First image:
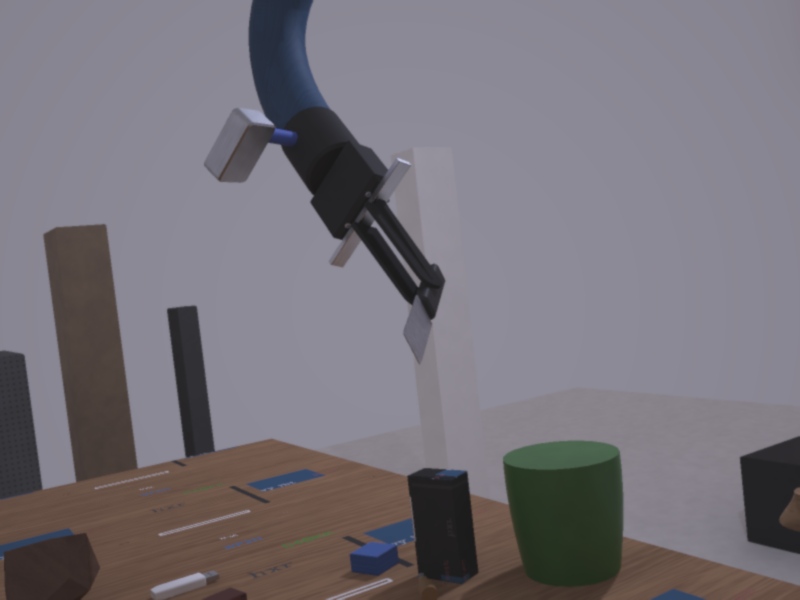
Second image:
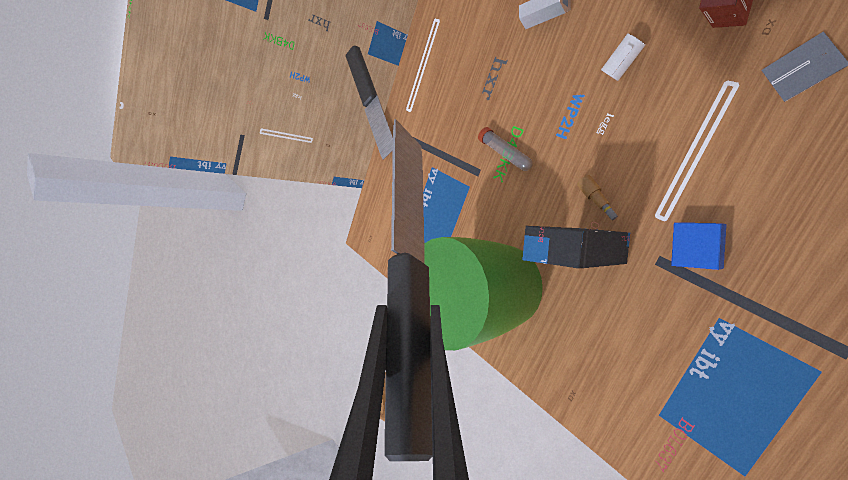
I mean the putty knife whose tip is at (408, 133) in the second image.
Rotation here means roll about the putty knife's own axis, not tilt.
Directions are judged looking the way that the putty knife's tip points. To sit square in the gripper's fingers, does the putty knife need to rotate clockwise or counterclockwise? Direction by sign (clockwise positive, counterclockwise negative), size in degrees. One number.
30
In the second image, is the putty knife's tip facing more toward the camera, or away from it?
Away
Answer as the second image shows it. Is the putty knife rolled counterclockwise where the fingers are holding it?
Yes
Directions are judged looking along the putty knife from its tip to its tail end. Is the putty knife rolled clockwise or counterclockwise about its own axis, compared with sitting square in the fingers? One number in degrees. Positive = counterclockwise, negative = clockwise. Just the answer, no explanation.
-30
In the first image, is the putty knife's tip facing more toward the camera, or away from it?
Toward
